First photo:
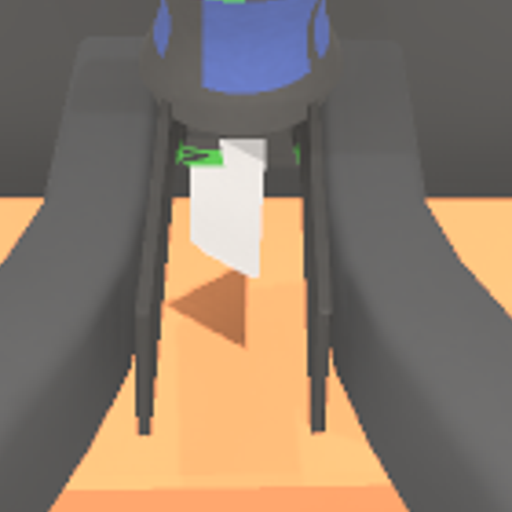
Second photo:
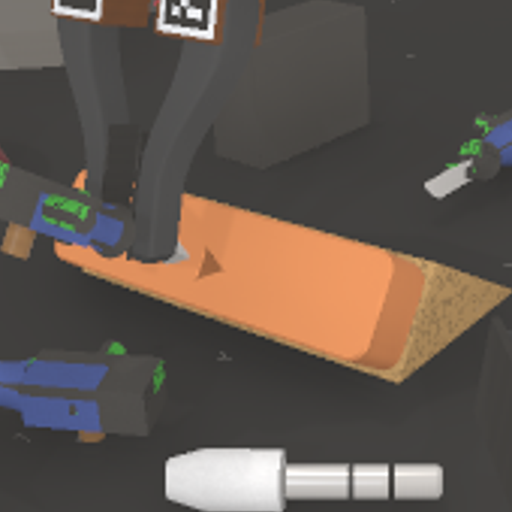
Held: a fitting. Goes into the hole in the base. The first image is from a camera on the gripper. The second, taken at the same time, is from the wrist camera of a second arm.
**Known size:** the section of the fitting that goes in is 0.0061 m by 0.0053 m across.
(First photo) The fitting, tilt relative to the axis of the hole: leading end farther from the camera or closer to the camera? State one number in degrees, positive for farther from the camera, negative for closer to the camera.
0
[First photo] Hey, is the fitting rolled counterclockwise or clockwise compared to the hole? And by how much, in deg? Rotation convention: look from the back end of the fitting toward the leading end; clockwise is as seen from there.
0°
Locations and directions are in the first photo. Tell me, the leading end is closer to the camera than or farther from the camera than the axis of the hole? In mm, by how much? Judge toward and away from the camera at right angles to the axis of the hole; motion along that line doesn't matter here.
closer, 0.3 mm
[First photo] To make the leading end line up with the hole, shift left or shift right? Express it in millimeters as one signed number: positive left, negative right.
1.2
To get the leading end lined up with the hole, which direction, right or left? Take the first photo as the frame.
left
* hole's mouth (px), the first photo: (219, 302)
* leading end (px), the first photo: (236, 252)
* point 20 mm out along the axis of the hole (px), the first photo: (221, 167)
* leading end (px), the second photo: (182, 255)
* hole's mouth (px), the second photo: (208, 265)
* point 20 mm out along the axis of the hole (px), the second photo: (154, 246)
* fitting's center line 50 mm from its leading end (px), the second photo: (29, 201)
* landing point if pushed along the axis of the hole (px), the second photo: (204, 263)
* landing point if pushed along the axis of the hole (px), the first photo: (234, 305)
